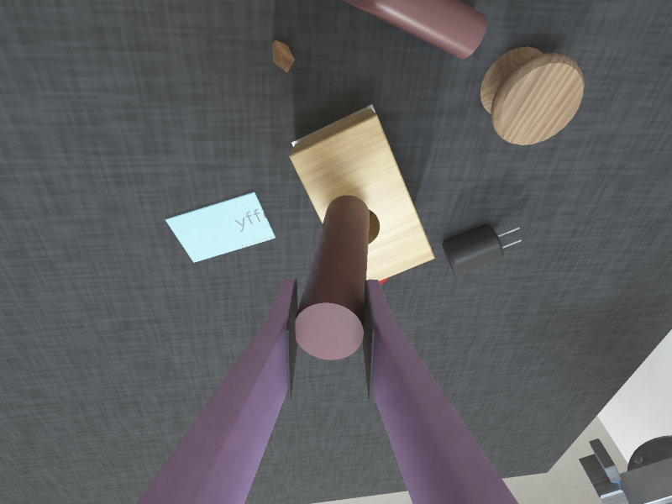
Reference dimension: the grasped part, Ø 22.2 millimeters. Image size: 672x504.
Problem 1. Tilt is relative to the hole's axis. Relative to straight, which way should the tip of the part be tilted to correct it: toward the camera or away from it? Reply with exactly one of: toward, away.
away
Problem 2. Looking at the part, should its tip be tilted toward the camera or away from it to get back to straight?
away
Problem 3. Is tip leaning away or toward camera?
toward
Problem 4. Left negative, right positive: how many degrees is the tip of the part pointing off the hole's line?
6°
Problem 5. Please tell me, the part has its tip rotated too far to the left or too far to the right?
Too far to the right.
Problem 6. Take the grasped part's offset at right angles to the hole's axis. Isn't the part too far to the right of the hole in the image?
No
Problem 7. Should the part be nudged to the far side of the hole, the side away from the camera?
Yes
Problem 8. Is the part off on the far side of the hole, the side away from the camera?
No
